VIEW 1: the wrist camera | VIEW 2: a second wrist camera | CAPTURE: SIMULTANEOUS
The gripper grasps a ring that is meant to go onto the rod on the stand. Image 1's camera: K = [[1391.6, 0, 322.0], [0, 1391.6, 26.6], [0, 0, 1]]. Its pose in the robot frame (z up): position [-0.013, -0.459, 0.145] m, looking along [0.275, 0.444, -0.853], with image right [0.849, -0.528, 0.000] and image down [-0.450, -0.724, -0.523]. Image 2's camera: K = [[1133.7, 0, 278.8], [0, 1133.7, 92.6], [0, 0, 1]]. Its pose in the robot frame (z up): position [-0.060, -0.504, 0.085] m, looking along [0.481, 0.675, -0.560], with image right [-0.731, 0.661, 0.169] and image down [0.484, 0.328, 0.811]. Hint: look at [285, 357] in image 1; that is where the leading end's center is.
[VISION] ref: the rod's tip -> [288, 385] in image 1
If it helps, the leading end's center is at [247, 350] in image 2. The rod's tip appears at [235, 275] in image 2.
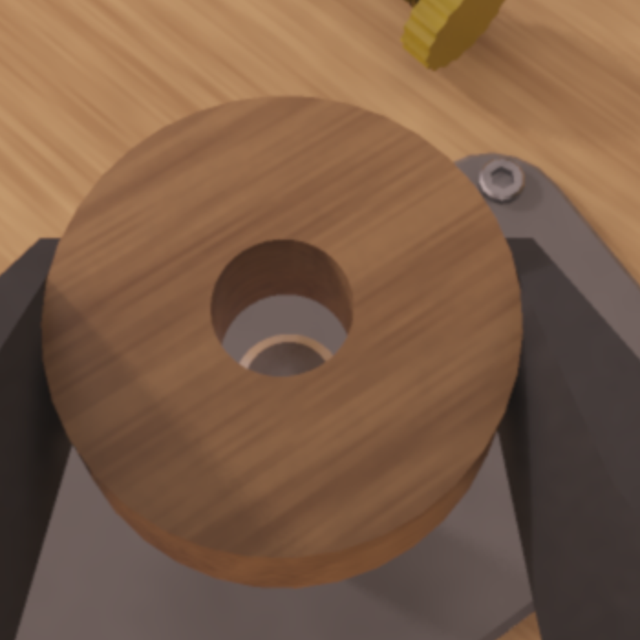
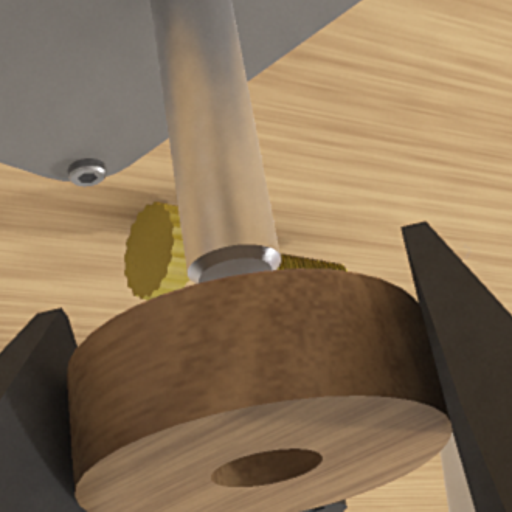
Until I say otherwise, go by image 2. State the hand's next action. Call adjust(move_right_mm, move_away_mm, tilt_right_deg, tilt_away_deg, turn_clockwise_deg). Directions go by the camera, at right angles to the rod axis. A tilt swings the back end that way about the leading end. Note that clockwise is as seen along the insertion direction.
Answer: adjust(0.0, 0.2, 0, 0, 0)
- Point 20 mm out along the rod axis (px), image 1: [281, 290]
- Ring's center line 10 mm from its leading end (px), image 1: [282, 308]
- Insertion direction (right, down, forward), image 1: [0.00, 0.52, 0.85]
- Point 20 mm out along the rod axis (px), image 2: [271, 496]
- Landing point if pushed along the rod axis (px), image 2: [235, 274]
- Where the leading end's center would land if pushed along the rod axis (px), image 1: [288, 388]
